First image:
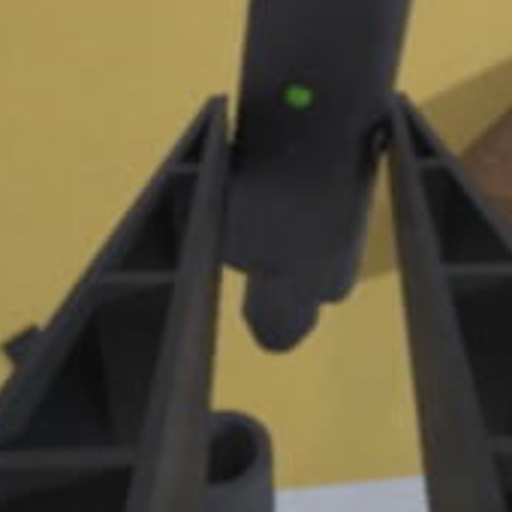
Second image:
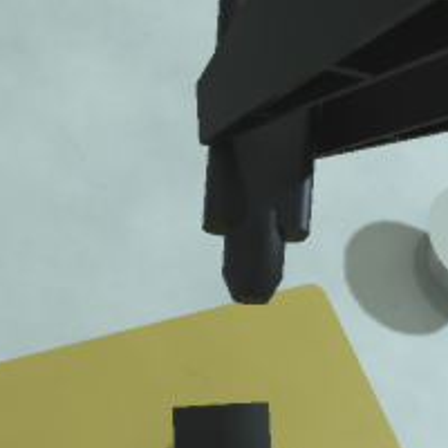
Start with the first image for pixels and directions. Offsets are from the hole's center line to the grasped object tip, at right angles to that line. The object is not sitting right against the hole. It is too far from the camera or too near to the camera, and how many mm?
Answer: Too far from the camera, by 2.8 mm.

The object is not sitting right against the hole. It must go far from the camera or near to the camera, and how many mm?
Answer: Near to the camera, by 2.8 mm.

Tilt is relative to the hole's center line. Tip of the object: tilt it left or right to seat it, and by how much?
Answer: Right by 9°

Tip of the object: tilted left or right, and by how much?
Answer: Left by 9°

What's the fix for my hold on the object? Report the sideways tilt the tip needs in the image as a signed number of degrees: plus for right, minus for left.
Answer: 9°

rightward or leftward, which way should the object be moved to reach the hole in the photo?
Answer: leftward
